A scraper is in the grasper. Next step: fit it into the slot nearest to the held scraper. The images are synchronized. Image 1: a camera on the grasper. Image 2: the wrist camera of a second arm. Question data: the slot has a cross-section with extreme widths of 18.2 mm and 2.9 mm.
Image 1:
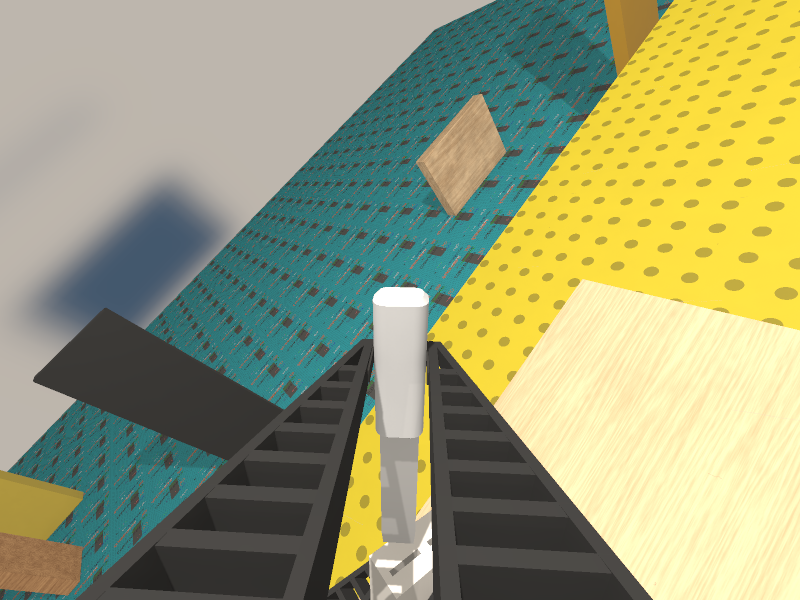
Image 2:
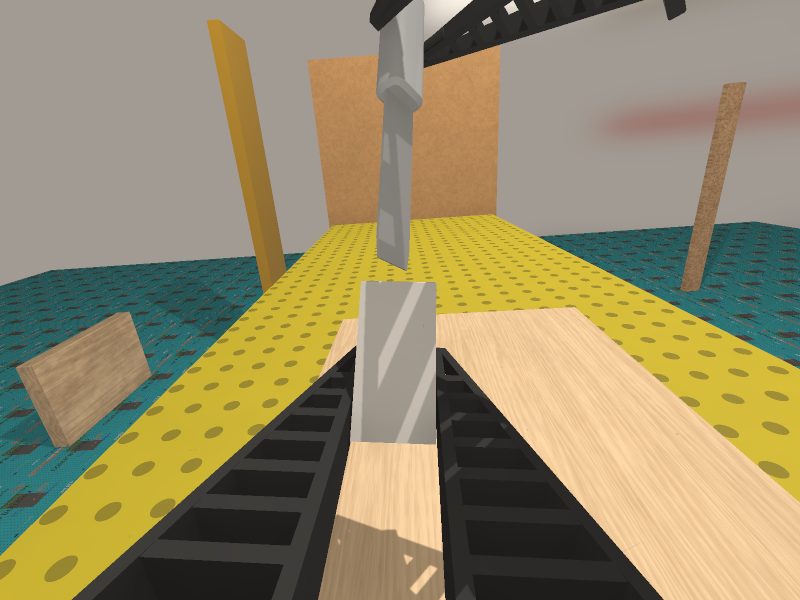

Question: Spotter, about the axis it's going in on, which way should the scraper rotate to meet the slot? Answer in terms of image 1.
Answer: Counterclockwise
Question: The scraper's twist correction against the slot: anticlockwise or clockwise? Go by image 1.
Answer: The twist correction is anticlockwise.
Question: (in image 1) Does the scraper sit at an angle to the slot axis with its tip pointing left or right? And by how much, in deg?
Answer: 0.0°
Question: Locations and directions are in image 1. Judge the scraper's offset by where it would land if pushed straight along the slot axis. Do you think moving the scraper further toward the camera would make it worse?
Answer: No
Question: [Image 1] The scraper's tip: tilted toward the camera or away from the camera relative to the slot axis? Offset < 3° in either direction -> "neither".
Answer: neither
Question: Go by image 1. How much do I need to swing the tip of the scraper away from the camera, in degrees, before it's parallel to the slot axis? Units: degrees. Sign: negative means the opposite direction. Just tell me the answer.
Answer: 0.0
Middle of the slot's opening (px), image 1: (405, 562)
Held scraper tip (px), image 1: (398, 542)
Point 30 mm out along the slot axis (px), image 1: (406, 522)
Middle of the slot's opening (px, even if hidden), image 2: (404, 294)
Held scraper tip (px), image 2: (392, 264)
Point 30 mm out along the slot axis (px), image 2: (407, 219)
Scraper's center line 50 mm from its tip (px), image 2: (397, 149)
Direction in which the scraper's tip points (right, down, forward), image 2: [-0.03, 0.95, -0.30]
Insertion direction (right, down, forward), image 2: [-0.03, 0.95, -0.30]
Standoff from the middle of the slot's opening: 11 mm
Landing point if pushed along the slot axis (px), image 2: (391, 293)
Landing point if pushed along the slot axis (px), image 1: (398, 555)
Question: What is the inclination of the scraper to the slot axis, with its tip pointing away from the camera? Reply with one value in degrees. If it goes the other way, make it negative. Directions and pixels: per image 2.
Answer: 0.0
